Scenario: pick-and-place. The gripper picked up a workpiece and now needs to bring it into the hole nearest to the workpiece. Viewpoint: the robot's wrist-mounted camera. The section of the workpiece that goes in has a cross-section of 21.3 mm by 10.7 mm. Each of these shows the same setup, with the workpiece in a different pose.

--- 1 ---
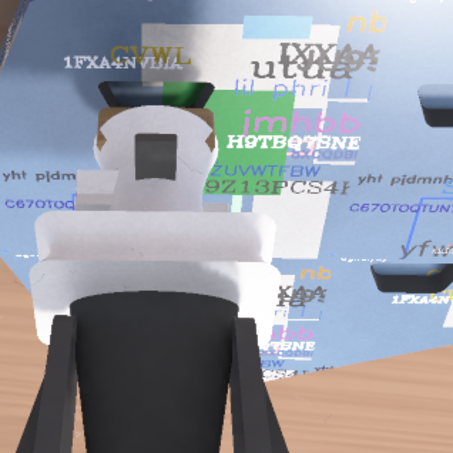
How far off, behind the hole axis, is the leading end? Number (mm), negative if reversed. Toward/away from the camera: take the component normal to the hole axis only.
0.0
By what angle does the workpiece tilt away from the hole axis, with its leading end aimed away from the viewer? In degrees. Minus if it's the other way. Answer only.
0
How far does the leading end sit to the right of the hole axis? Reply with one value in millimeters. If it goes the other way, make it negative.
0.0

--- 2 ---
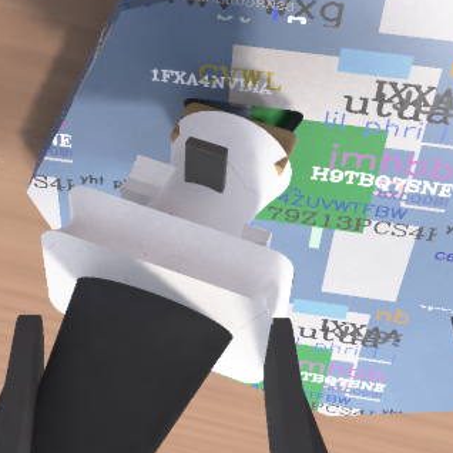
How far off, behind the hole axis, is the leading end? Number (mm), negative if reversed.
0.0
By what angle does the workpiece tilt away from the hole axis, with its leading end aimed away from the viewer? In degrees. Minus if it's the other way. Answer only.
-2
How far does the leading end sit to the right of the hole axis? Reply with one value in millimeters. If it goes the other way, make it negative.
0.2

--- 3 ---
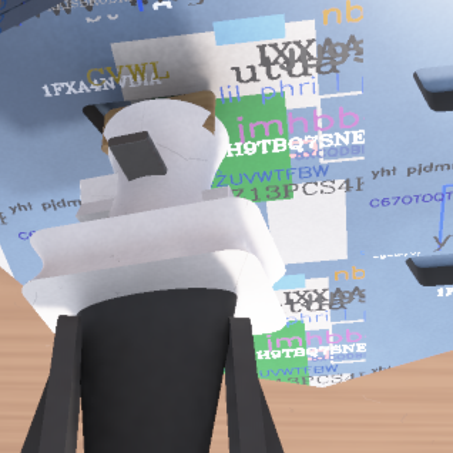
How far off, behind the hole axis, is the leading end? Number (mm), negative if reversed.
-1.7
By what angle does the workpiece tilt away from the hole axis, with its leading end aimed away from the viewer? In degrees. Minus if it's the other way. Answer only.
-3
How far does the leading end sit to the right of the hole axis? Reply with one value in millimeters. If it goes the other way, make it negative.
4.2

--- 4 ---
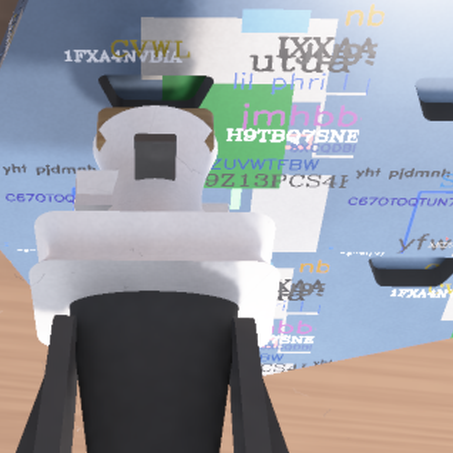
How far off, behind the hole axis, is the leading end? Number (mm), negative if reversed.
0.0
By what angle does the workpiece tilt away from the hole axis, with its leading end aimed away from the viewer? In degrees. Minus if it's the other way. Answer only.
0
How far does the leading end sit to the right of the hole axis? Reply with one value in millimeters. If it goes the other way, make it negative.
0.0

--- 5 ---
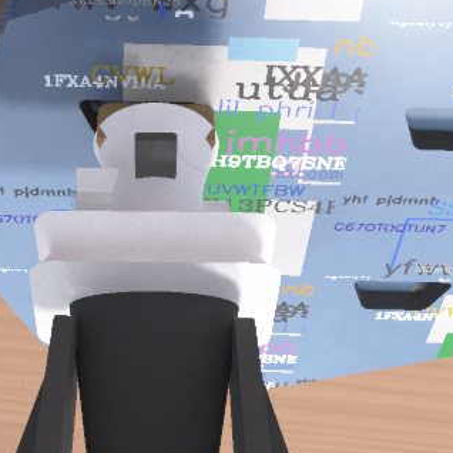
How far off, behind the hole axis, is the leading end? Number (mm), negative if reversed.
-0.1
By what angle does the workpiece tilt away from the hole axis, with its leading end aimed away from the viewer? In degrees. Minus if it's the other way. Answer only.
0
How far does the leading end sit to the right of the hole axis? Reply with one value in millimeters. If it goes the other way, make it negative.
3.4

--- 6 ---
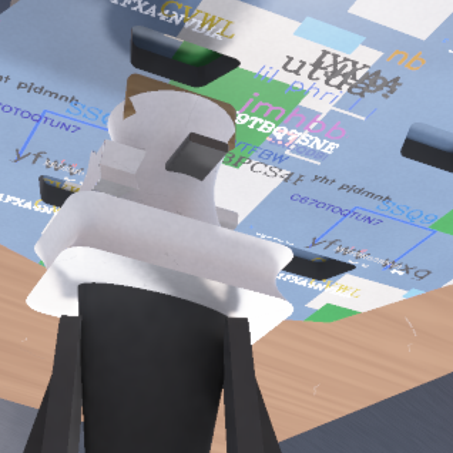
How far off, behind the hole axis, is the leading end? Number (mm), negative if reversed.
0.3
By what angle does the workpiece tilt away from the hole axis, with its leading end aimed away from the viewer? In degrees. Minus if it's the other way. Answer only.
0
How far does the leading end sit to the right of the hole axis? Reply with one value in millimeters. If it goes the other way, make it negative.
-0.1

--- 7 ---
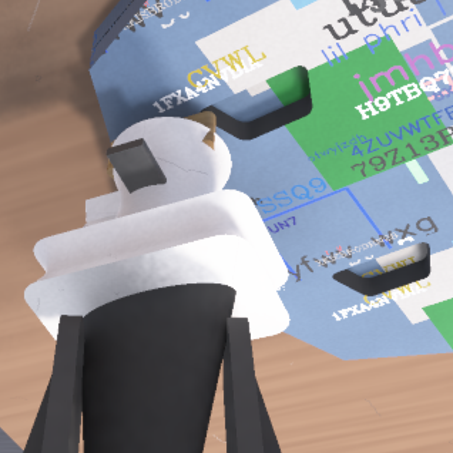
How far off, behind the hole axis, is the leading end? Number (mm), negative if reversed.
8.3
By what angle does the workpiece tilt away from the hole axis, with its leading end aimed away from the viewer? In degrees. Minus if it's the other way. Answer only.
3
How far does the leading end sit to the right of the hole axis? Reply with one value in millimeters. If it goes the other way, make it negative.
-17.3

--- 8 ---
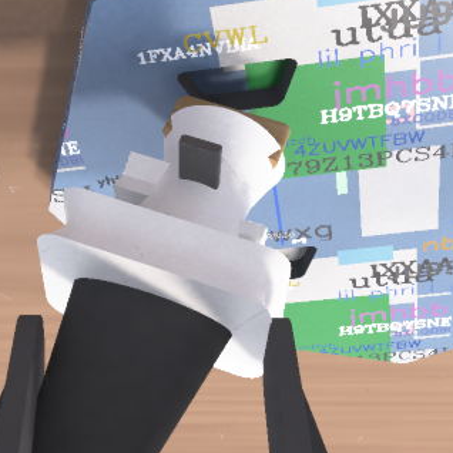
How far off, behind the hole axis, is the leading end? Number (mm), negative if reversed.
3.5
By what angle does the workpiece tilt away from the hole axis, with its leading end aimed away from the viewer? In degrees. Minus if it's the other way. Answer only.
-2
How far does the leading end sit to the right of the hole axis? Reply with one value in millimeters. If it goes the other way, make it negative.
-1.5
